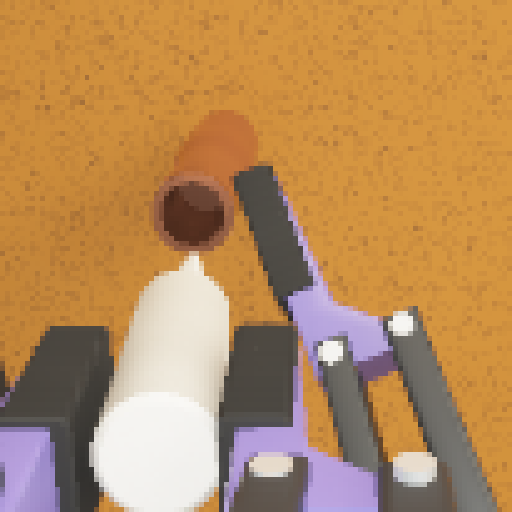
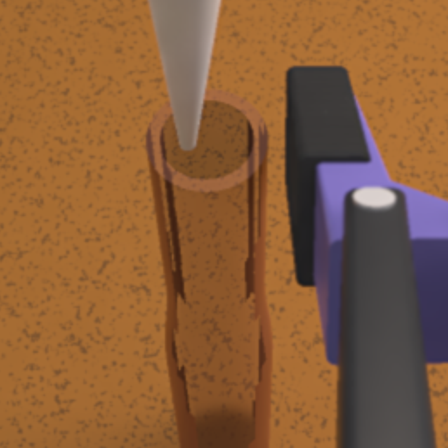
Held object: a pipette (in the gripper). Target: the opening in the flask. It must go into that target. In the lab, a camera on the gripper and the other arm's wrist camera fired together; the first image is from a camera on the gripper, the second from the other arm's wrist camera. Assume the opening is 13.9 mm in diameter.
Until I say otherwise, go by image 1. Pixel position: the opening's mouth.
[192, 213]

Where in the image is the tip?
[193, 258]

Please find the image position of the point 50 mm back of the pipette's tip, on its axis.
[183, 317]

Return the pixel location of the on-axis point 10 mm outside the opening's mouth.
[189, 221]

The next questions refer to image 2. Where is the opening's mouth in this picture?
[207, 138]

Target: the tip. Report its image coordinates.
[187, 143]

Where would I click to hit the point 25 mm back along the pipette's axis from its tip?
[185, 35]

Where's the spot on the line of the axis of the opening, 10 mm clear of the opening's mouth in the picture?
[204, 100]

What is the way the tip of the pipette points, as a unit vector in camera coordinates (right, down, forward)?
[-0.05, 0.54, 0.84]

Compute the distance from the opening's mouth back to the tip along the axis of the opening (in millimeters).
10.7 mm

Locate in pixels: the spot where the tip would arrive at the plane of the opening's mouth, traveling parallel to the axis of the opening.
[191, 183]

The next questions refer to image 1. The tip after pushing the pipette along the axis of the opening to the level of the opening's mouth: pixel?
[196, 249]

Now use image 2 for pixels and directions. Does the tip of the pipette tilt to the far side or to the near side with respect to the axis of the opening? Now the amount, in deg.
Far side, 1°

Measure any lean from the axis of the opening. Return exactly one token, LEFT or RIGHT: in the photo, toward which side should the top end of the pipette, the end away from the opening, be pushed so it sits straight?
LEFT

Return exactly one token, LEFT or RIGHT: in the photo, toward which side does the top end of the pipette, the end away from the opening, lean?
RIGHT

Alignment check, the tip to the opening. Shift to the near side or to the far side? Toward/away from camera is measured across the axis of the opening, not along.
Far side

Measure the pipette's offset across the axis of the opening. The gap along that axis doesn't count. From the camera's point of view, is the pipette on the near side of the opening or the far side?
The near side.
